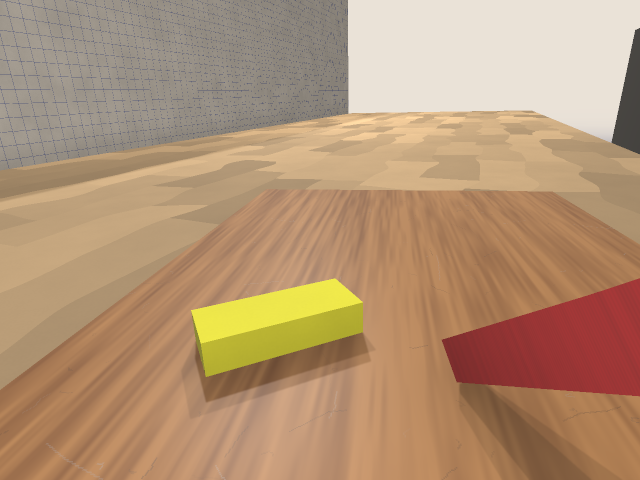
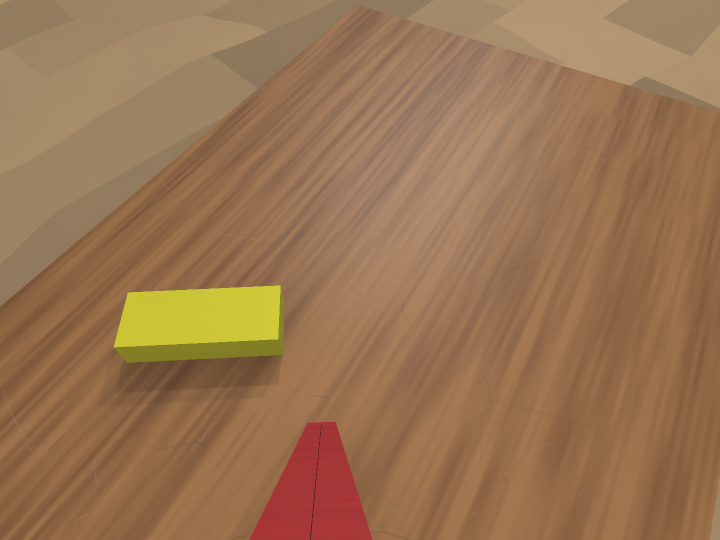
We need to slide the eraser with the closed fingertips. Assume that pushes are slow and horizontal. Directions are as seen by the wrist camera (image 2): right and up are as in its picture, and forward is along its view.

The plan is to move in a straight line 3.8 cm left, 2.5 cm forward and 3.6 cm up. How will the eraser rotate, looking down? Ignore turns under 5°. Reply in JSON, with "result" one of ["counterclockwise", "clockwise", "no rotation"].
{"result": "counterclockwise"}
